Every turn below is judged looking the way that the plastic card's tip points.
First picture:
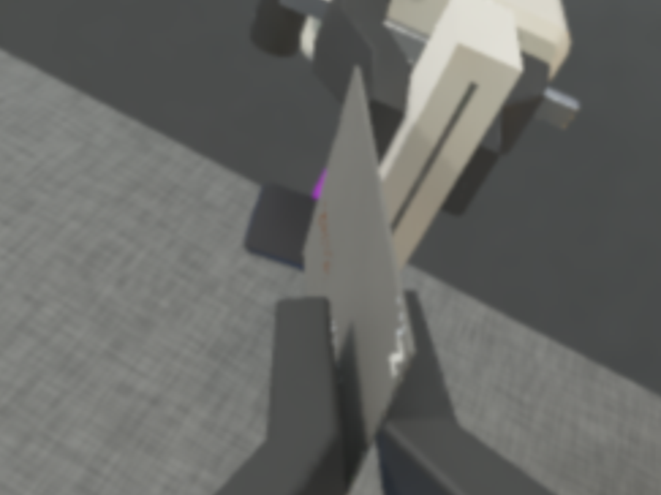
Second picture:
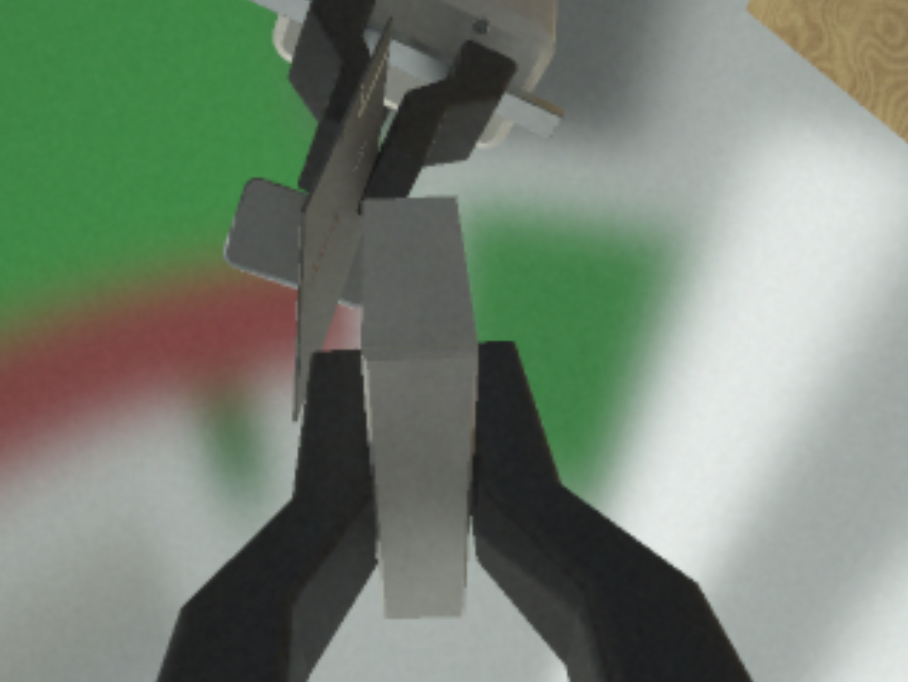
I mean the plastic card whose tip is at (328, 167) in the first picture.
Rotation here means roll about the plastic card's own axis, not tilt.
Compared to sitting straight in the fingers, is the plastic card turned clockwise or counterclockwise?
Clockwise
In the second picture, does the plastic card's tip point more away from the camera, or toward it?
Toward
